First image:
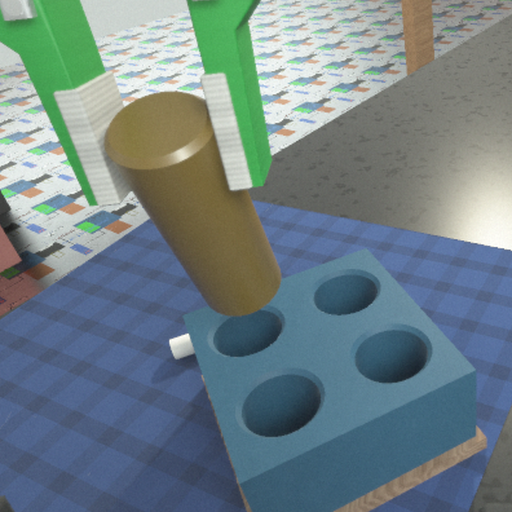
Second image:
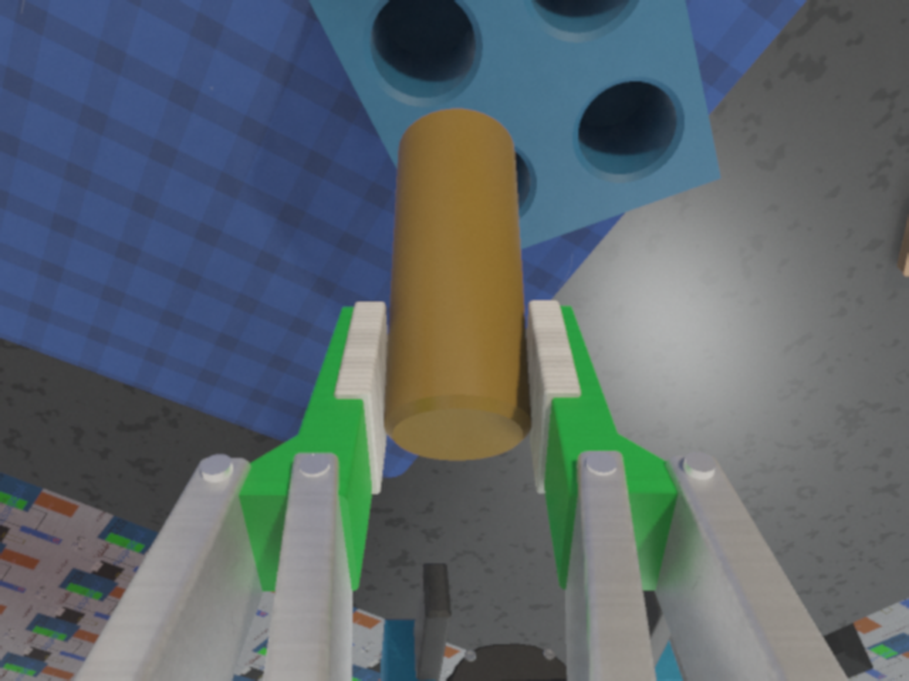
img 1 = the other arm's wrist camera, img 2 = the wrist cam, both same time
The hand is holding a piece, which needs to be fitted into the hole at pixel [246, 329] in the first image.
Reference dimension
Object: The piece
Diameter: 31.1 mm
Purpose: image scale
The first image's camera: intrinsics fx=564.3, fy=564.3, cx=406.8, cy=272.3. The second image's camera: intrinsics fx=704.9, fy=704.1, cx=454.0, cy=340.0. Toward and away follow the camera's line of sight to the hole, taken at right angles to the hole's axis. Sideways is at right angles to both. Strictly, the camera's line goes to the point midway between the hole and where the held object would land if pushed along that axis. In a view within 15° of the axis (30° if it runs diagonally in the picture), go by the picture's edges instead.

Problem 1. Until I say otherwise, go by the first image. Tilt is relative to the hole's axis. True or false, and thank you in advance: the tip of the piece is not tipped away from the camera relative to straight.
False
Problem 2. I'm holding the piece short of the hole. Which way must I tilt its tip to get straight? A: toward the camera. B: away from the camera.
A
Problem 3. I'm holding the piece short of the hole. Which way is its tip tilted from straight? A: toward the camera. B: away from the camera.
B
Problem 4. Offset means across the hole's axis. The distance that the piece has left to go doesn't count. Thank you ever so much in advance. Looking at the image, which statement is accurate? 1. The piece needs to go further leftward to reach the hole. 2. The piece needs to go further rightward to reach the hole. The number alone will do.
1
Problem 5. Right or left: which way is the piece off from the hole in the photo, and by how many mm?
Right, 4.5 mm
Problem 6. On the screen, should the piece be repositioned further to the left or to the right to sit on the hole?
It should be repositioned further to the left.
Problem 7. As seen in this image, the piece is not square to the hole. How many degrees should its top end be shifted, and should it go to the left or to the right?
6 degrees, to the right
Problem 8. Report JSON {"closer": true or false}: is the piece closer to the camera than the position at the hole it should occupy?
{"closer": true}
